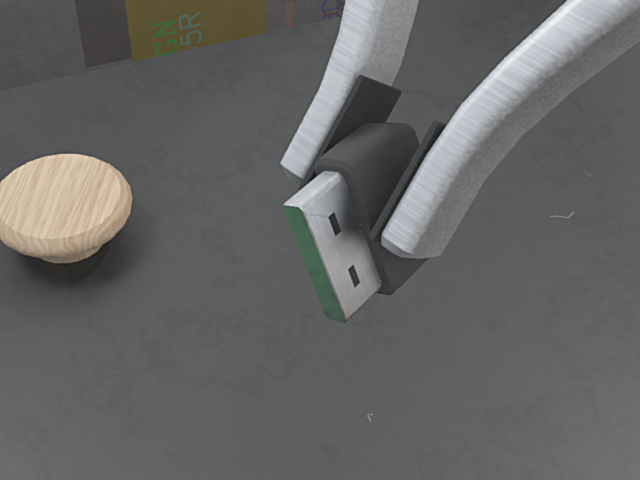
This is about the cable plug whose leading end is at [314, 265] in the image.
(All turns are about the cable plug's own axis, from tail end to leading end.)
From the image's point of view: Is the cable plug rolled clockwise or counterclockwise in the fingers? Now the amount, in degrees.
27° counterclockwise

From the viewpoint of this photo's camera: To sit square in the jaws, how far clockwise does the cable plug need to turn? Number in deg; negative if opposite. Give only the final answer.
27
